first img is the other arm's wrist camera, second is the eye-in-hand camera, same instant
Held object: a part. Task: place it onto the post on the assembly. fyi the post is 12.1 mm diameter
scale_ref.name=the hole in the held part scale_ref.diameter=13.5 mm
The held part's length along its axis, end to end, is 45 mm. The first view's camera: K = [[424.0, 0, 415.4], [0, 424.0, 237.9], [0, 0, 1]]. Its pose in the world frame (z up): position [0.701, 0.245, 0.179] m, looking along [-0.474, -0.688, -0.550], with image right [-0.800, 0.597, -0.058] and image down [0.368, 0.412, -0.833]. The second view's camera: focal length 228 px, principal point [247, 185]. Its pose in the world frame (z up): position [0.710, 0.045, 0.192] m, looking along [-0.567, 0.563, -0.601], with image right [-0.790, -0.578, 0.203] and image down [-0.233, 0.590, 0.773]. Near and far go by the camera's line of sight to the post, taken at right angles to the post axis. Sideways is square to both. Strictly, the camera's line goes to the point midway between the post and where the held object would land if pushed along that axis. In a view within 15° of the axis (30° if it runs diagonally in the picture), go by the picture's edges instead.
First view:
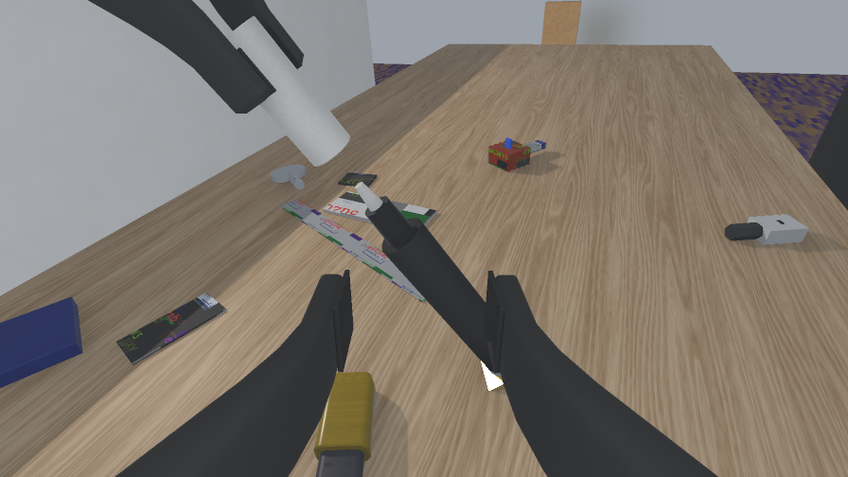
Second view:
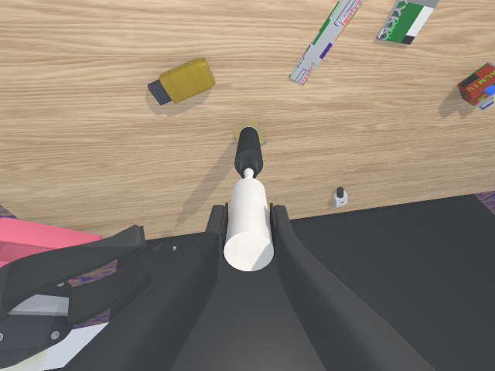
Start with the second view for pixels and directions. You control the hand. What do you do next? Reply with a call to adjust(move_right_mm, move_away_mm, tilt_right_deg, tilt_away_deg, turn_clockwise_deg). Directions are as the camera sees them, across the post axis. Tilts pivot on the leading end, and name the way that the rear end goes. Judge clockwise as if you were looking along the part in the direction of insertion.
adjust(-0.3, -0.5, 0, 0, 0)
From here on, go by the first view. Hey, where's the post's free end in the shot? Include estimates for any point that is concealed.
[358, 185]
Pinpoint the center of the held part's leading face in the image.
[332, 151]
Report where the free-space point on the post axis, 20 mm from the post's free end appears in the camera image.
[323, 142]
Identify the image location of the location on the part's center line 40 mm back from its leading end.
[246, 49]
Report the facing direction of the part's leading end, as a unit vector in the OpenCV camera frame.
[0.55, 0.67, 0.49]
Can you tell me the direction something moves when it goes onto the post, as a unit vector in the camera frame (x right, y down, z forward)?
[0.55, 0.67, 0.49]
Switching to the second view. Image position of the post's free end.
[248, 179]
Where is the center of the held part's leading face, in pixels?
[249, 192]
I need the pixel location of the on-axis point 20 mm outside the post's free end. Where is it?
[248, 195]
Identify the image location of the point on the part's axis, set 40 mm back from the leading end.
[248, 242]
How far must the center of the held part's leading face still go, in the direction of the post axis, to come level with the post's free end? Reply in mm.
15.8 mm
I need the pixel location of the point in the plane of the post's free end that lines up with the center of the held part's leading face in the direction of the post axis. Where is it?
[249, 180]
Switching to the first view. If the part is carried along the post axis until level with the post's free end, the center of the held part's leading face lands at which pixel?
[360, 184]
